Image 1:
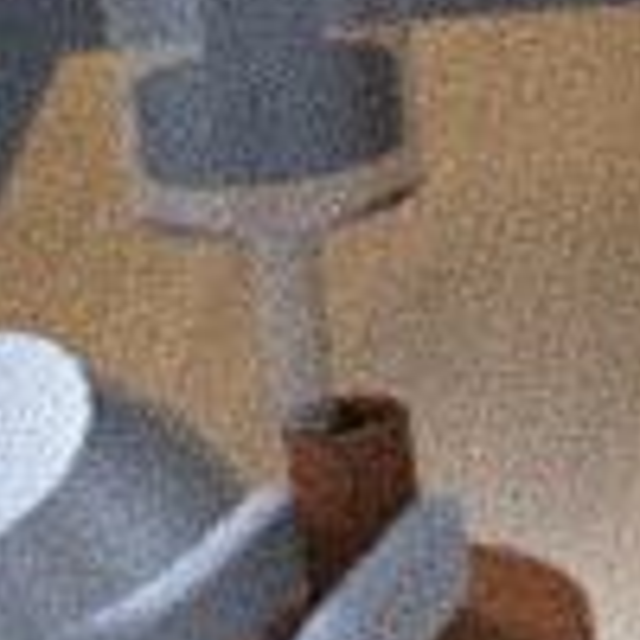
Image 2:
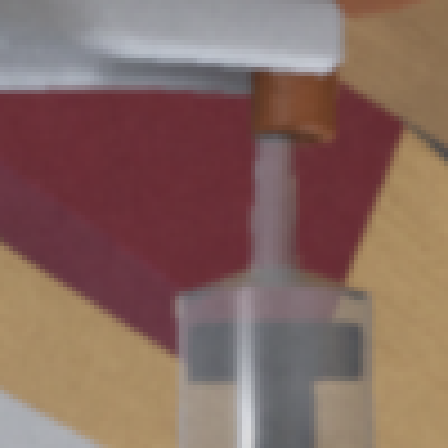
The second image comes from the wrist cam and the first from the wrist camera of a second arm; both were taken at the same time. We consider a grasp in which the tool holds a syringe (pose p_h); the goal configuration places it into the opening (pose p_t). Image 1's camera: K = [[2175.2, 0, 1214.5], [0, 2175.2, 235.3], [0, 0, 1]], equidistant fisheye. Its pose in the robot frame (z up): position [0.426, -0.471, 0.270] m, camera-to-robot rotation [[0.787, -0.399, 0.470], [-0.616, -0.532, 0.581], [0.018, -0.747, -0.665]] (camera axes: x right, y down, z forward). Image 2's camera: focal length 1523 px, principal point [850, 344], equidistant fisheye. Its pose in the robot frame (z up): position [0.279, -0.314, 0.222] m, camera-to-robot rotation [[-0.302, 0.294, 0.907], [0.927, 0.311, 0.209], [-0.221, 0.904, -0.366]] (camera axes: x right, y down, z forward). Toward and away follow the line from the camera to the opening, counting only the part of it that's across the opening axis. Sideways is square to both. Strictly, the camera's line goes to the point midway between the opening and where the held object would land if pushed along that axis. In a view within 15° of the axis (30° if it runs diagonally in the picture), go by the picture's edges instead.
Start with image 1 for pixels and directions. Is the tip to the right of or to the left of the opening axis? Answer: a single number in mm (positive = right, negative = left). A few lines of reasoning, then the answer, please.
Tip at [310, 421], opening at [344, 413]
Gap along the axis ≈ 0.7 mm
Pushed straight in, it lands at [311, 430]
Its miss has a component of 34.9 px left
Scale that way ≈ 12.76 px/mm
Offset = 34.9 / 12.76 = 2.7 mm
Answer: -2.7

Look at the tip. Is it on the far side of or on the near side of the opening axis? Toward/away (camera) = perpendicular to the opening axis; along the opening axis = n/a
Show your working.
Image 1: tip at [310, 421], opening at [344, 413]
Image 2: tip at [275, 139], opening at [293, 137]
Let g be the gap along the axis, d the offset away from image 1's camera, and s the offset to the right in image 1
s ≈ -2.7 mm
In image 1 it looks -0.2 mm out along the axis: 0.94 g + 0.35 d = -0.2
In image 2 it looks -2.0 mm across the axis (right is positive): 0.99 d - 0.15 s = -2.0
Solving: g = 0.7 mm, d = -2.4 mm
Answer: Near side
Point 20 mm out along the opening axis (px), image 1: [312, 162]
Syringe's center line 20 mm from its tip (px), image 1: [275, 166]
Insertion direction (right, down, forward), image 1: [0.00, 0.95, 0.30]
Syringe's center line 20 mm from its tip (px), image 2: [274, 315]
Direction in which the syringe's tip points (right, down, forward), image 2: [-0.03, -1.00, 0.05]
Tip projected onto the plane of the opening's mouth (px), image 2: [275, 133]
